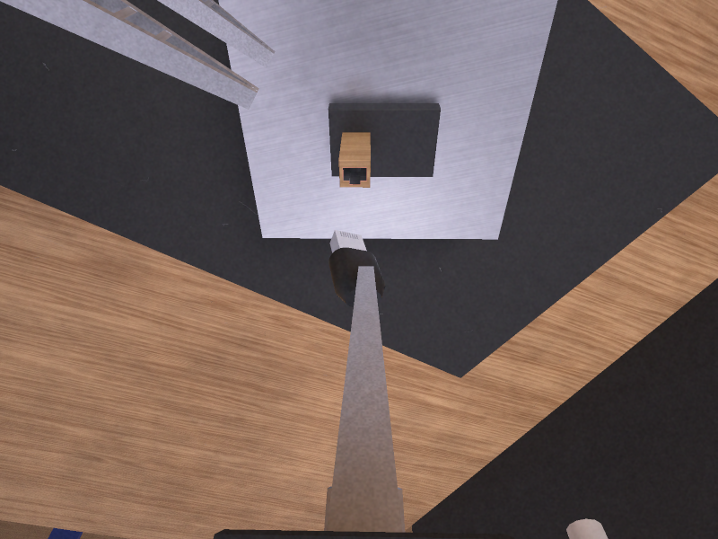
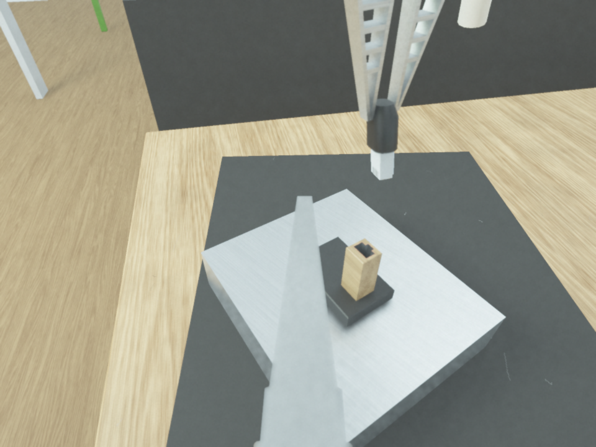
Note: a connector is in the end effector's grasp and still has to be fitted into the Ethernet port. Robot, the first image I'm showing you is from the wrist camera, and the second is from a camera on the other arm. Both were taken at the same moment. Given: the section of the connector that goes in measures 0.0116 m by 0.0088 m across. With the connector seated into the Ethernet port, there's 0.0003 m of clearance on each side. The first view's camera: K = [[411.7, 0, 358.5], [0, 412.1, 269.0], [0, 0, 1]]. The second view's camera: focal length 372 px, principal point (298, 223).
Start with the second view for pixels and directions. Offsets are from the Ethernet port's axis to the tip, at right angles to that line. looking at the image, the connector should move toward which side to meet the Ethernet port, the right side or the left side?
the left side

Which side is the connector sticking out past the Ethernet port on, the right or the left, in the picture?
right

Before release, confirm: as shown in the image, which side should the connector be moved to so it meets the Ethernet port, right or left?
Left

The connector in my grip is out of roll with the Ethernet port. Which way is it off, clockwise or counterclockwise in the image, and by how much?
Clockwise, by 21°.

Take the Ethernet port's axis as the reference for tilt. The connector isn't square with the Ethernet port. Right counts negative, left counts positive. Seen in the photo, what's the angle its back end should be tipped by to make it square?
-9°

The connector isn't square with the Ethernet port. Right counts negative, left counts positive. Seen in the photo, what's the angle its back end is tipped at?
9°

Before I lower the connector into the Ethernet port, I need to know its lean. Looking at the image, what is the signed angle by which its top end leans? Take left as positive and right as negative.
9°

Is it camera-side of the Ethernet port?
Yes.

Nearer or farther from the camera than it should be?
nearer

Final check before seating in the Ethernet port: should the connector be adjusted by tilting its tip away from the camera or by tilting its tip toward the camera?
It should be adjusted by tilting its tip 9° away from the camera.

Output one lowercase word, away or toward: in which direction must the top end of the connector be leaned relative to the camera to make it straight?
toward

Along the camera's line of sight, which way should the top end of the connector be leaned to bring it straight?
Toward the camera
